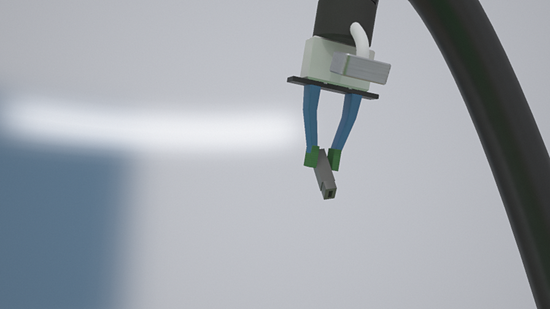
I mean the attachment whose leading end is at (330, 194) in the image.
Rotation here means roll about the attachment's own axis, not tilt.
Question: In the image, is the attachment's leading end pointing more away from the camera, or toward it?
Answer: toward

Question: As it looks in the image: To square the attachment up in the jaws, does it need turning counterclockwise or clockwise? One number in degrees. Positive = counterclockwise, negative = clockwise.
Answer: -18.7
